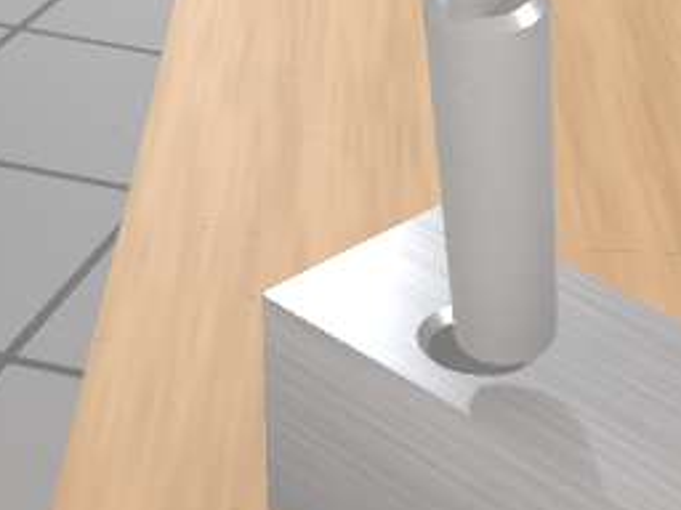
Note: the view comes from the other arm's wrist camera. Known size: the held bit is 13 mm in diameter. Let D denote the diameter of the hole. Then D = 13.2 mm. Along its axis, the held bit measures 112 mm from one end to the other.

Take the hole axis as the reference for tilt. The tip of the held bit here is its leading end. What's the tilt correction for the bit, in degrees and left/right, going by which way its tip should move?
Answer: 6.2° left
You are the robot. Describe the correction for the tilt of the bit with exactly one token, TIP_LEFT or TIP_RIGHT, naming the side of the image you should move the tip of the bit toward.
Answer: TIP_LEFT
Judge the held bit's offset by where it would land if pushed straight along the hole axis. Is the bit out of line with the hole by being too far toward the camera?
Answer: Yes
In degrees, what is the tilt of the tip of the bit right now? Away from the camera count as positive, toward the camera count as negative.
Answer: +12.6°
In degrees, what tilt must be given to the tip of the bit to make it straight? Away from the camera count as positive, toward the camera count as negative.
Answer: -12.6°
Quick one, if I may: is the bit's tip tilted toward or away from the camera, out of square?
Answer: Away
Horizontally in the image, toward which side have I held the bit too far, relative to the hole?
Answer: The right.
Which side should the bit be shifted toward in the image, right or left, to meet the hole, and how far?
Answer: Left, 3 mm
